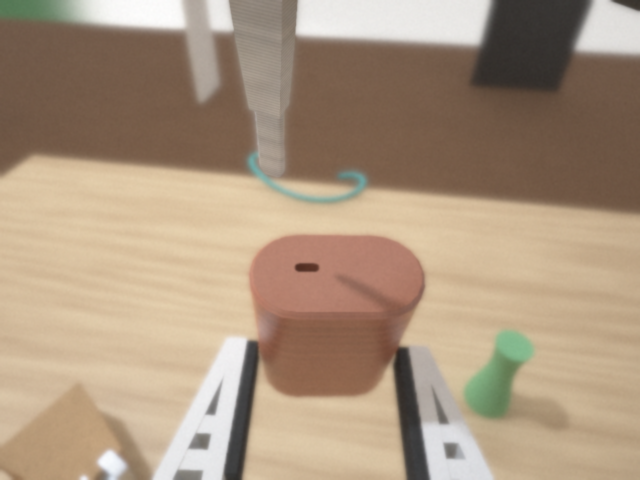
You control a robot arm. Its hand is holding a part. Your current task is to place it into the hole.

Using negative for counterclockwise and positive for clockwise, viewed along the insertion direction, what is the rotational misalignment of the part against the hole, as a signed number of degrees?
+22.6°
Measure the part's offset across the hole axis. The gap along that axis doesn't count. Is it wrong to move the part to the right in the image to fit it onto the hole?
No
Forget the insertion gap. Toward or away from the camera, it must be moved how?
Toward the camera
